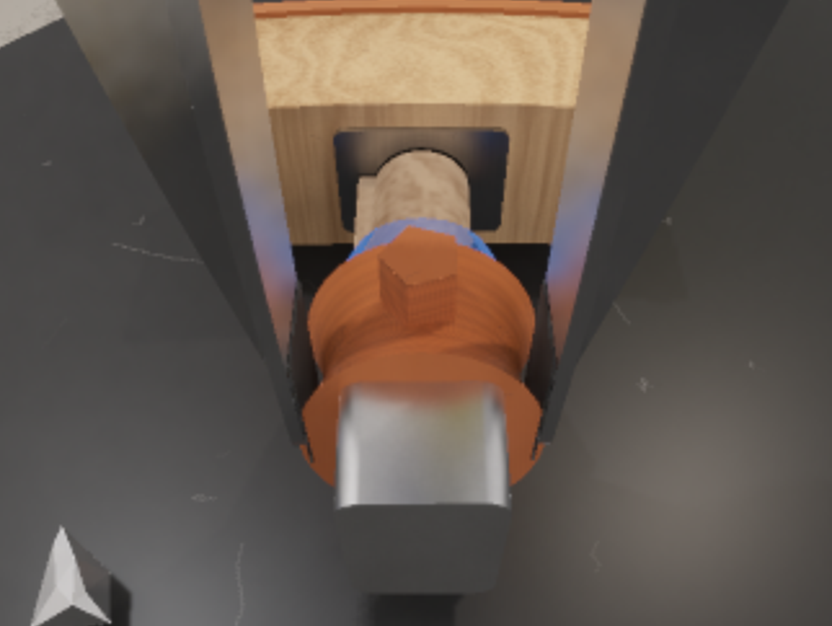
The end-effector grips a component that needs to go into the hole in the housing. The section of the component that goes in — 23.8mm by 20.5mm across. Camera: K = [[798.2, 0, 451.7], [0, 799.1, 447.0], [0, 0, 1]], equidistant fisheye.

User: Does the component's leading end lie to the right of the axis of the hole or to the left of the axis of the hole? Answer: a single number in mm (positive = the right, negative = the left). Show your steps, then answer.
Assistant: Leading end at [421, 184], hole at [421, 184]
Gap along the axis ≈ 1.8 mm
Pushed straight in, it lands at [421, 179]
Its miss has a component of 0.0 px to the left
Scale that way ≈ 4.52 px/mm
Offset = 0.0 / 4.52 = 0.0 mm
Answer: 0.0
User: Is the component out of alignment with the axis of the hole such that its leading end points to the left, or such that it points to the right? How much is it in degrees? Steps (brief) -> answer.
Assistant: Leading end at [421, 184]
50 mm back along its center line: [421, 372]
If it were straight, that would be at [421, 371]
The difference has a component of 0.2 px to the left
At about 5.51 px/mm, that's 0.2 / 5.51 = 0.0 mm
Its rear end leans asin(0.0 / 50) = 0° that way
Answer: 0°
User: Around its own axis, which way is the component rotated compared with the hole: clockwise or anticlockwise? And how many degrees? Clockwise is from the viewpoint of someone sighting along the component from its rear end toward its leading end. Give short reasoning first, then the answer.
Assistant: Across its leading end, its midline runs from [369, 185] to [473, 184]
Matched to the hole, that would run from [369, 185] to [473, 184]
So it's rolled about 0°
Answer: 0°
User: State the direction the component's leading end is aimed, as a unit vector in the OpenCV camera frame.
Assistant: [-0.02, -0.88, 0.48]
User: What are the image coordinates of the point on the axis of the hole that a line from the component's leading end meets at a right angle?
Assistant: [421, 189]
